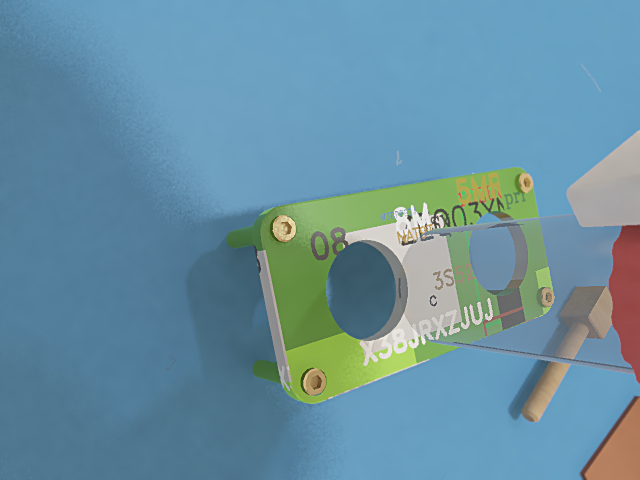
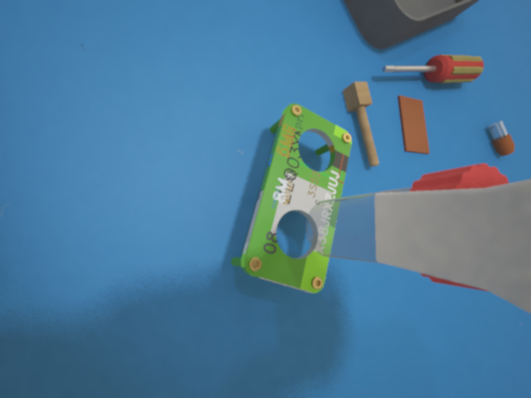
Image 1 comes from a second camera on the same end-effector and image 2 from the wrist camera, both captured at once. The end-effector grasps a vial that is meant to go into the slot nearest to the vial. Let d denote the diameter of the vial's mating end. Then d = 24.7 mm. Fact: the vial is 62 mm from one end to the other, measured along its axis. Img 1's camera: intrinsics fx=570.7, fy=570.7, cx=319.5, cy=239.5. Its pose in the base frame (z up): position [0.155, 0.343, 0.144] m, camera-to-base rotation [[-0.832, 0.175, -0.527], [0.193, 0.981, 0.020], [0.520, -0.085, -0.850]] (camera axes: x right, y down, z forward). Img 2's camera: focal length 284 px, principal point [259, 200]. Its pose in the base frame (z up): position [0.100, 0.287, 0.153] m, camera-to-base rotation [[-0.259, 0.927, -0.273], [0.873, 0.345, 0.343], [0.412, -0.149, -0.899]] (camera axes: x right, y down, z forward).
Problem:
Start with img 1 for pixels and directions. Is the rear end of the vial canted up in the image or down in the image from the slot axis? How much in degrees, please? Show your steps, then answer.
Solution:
Tip at [441, 285]
30 mm back along its center line: [560, 288]
If it were straight, that would be at [565, 282]
The difference has a component of 5.5 px down in the image
At about 5.92 px/mm, that's 5.5 / 5.92 = 0.9 mm
Its rear end leans asin(0.9 / 30) = 2° that way, so its tip points up in the image
So: 2° down

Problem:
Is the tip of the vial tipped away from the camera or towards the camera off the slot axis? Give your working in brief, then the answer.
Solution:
If it were straight, the vial would be seen about 43° from end-on
It's seen about 41° from end-on
Its rear end leans 43 - 41 = 2° towards the camera, so its tip points away from the camera
So: away

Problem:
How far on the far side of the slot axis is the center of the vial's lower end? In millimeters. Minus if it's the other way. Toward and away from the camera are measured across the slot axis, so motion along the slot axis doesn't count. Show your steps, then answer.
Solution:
Img 1: tip at [441, 285], slot at [368, 289]
Img 2: tip at [328, 228], slot at [297, 233]
Let g be the gap along the axis, d the offset away from img 1's camera, and s the offset downward in img 1
s ≈ -0.7 mm
In img 1 it looks 15.7 mm out along the axis: 0.59 g + 0.81 d = 15.7
In img 2 it looks -1.4 mm across the axis (down is positive): -0.84 d + 0.55 s = -1.4
Solving: g = 25.0 mm, d = 1.2 mm
So: 1.2
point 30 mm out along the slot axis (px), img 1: [455, 288]
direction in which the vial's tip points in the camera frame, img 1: [-0.48, 0.05, 0.87]
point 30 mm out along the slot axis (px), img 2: [335, 230]
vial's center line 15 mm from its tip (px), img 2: [352, 227]
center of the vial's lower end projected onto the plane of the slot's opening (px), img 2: [297, 231]
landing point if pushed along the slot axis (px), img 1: [372, 287]

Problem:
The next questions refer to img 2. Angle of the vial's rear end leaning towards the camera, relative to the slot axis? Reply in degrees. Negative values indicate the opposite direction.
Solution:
0
